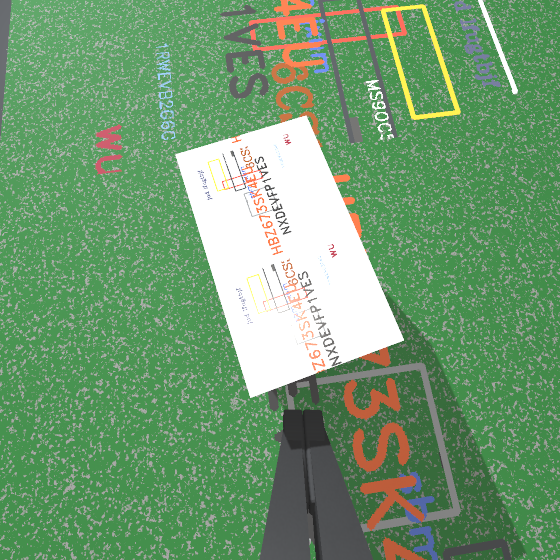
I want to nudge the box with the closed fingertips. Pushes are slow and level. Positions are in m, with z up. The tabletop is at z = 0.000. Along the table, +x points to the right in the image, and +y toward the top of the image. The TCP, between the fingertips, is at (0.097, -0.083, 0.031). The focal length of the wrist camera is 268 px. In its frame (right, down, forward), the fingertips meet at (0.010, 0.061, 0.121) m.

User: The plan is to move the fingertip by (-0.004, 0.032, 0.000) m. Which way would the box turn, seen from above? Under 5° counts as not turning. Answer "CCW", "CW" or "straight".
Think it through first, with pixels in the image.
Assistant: The push goes from (302, 415) to (293, 342).
In the image, it goes mostly up.
The center of mass is at (280, 261).
The push's line passes through the center of mass.
Pushing up, through the center of mass, slides it with almost no turn.
Answer: straight
